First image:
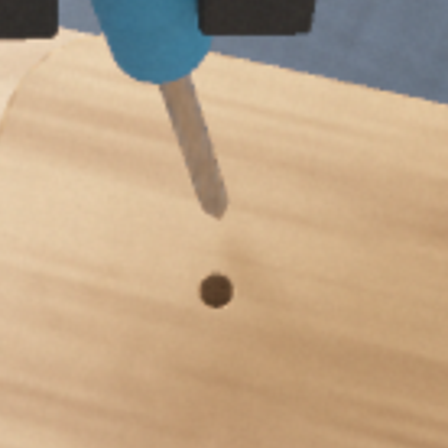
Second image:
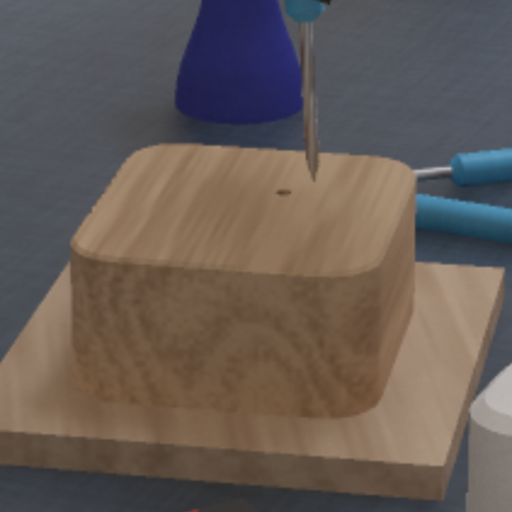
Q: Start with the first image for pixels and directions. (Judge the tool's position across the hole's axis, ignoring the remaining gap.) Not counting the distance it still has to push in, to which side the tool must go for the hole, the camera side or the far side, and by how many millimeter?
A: To the camera side, 6 mm.
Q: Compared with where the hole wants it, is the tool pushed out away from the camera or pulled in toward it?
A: Pushed out
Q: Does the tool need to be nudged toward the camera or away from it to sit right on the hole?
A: Toward it
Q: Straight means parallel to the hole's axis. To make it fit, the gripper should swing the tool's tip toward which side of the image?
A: Left
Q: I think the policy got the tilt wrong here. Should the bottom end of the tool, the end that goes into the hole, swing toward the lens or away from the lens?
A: toward
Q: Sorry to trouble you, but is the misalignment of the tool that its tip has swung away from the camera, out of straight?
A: Yes
